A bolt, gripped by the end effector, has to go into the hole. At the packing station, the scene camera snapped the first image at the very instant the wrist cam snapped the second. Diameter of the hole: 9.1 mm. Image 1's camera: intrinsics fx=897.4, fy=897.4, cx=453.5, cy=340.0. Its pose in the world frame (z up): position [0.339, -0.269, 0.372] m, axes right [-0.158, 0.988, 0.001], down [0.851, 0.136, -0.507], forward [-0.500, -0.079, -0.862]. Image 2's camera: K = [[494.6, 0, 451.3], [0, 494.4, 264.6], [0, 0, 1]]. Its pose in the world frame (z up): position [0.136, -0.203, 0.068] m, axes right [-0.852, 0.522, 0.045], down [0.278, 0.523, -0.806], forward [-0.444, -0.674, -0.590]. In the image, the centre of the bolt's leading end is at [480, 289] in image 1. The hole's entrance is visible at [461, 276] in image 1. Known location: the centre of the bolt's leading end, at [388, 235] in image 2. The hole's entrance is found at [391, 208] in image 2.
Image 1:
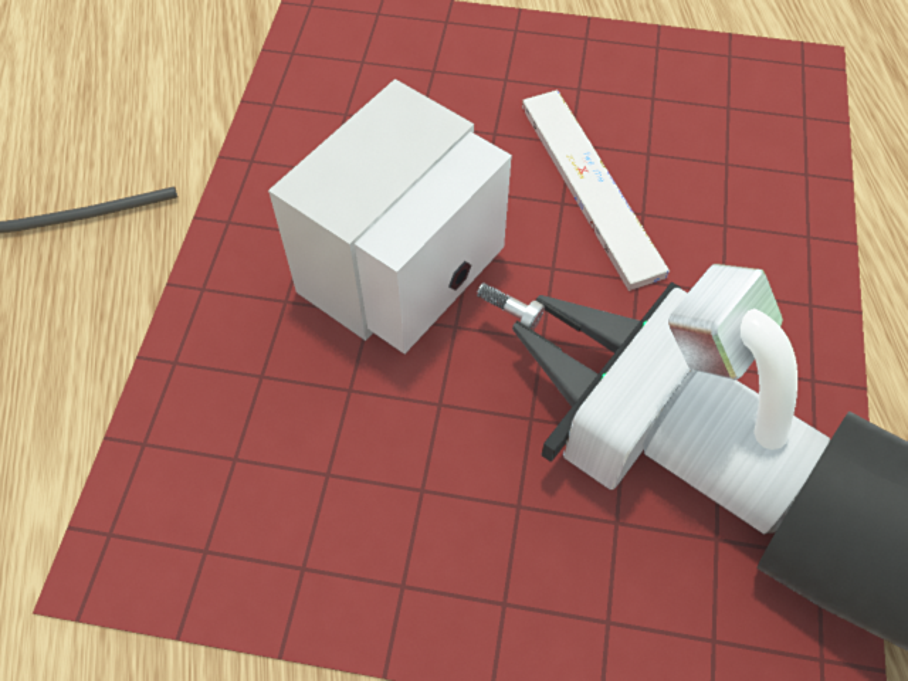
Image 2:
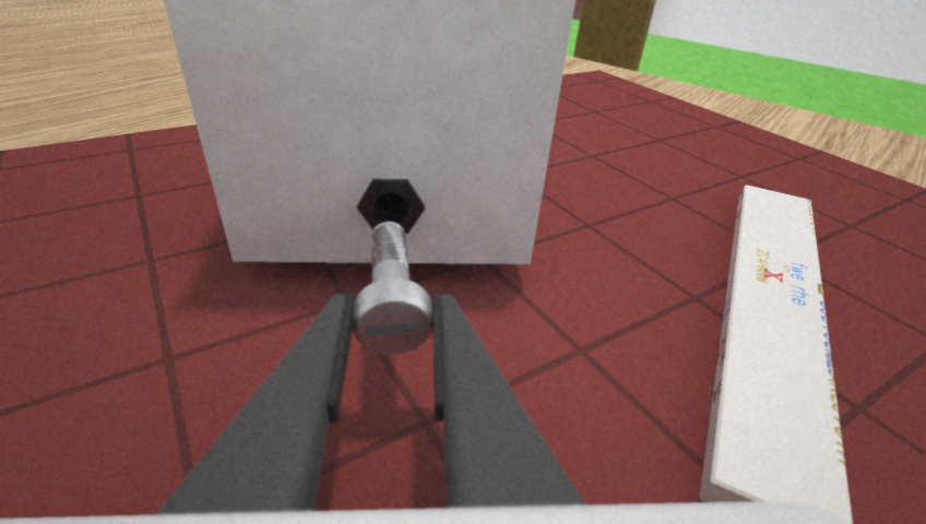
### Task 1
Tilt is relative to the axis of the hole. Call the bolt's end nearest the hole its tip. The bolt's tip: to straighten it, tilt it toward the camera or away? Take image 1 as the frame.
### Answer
Away, by 2°.

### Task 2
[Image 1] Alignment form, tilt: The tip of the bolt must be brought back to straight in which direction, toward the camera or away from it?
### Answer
The tip must be brought back 2° away from the camera.

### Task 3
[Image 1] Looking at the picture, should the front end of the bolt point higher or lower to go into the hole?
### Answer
higher

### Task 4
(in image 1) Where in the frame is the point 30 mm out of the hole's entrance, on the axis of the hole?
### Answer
[510, 307]

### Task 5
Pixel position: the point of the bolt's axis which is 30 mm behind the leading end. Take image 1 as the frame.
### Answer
[533, 317]

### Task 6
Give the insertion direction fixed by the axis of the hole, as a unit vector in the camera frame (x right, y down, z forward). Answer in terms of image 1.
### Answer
[-0.79, -0.53, 0.31]

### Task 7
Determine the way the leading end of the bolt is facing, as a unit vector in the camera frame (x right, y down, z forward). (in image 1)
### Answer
[-0.84, -0.47, 0.28]

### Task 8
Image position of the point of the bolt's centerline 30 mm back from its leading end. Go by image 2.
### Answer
[393, 320]

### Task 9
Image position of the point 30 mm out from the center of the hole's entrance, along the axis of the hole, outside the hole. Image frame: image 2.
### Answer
[383, 280]

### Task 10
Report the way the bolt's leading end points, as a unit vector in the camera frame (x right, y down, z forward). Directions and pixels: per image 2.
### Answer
[-0.13, -0.59, 0.80]

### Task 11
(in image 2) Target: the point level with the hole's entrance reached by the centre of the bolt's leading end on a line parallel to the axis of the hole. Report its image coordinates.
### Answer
[391, 209]

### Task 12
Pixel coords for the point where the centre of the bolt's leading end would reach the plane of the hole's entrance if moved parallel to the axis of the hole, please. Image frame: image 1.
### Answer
[461, 277]
